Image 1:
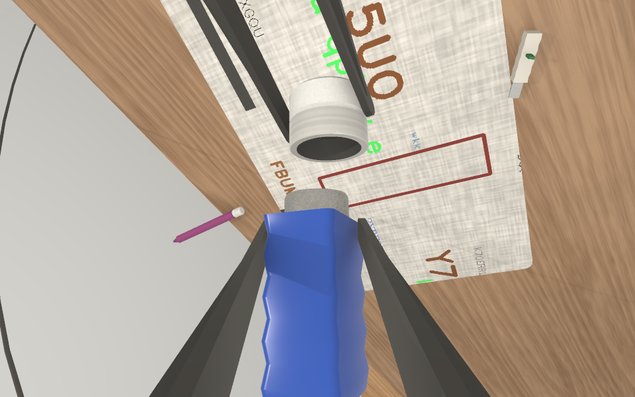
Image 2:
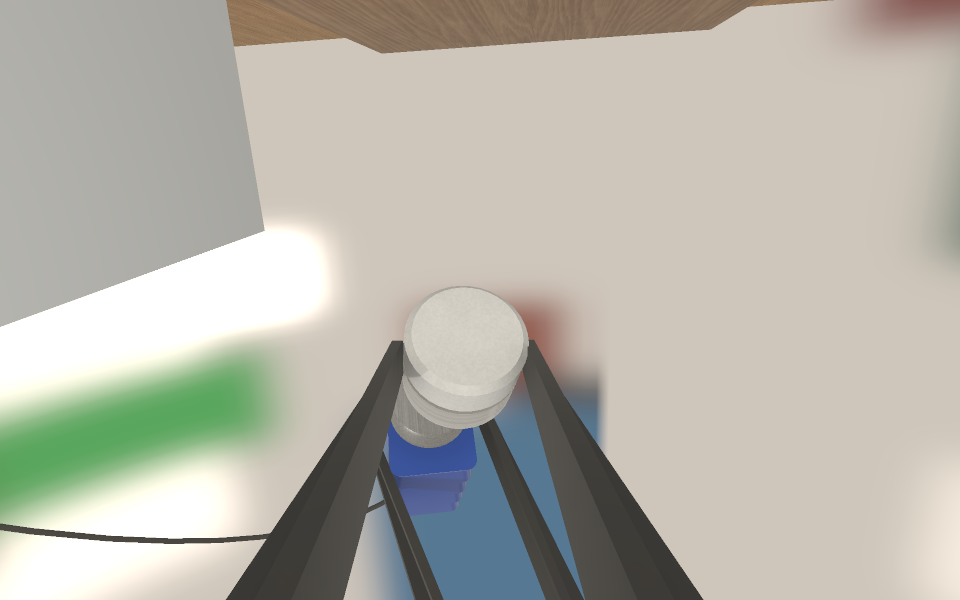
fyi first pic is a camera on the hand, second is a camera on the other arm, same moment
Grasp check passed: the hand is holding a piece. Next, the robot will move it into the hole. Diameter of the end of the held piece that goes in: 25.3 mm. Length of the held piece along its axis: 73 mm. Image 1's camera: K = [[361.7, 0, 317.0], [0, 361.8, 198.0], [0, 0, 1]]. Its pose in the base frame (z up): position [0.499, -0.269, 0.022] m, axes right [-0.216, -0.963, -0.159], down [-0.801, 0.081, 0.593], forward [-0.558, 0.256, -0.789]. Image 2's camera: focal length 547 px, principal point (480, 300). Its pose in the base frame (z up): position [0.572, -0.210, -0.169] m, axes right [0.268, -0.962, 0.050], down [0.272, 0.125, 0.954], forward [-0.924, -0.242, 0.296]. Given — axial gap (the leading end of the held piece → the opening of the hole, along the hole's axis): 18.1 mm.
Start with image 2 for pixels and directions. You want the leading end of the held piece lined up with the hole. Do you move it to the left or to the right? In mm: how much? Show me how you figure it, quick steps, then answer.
Leading end at (430, 397), hole at (458, 376)
Gap along the axis ≈ 18.1 mm
Pushed straight in, it lands at (434, 372)
Its miss has a component of 23.5 px to the left
Scale that way ≈ 3.54 px/mm
Offset = 23.5 / 3.54 = 6.6 mm
Answer: right, 6.6 mm
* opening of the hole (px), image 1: (328, 149)
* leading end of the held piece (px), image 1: (316, 196)
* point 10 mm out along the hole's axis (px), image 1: (329, 173)
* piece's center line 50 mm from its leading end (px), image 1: (319, 329)
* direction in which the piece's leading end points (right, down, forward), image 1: [-0.02, -0.97, 0.24]
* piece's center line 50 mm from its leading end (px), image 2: (423, 449)
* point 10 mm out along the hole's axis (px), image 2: (454, 390)
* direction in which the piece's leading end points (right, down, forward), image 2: [0.14, -0.55, -0.83]
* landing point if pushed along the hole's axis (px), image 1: (315, 153)
